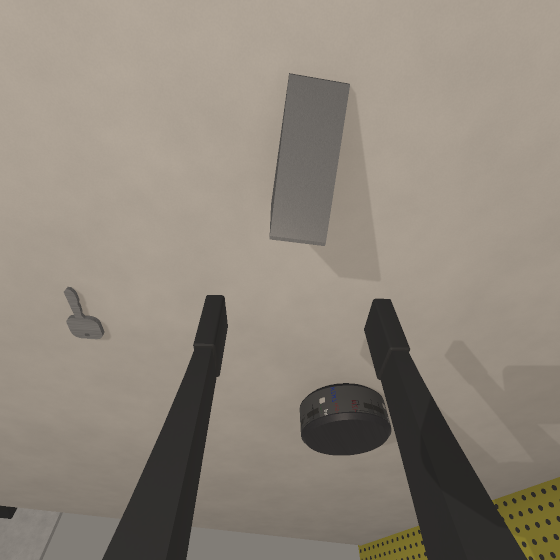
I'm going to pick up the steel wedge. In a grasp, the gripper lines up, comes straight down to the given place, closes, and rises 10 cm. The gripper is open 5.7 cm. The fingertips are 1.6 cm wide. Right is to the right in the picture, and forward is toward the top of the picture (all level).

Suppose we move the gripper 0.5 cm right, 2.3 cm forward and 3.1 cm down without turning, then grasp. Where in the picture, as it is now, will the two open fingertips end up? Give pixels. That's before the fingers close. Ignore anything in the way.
[242, 220] and [374, 224]

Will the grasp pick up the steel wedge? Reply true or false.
false

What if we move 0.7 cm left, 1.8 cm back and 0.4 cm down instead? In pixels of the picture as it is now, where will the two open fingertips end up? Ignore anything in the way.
[217, 332] and [343, 335]

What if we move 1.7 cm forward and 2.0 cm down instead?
[228, 246] and [364, 250]

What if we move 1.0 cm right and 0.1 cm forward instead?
[251, 309] and [393, 312]

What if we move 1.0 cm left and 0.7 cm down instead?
[204, 300] and [340, 303]

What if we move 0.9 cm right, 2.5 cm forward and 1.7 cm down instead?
[247, 235] and [391, 239]

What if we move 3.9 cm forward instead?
[213, 227] and [389, 232]

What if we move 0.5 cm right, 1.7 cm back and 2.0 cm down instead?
[245, 306] and [362, 309]

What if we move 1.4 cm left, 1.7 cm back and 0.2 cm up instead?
[197, 342] and [329, 345]
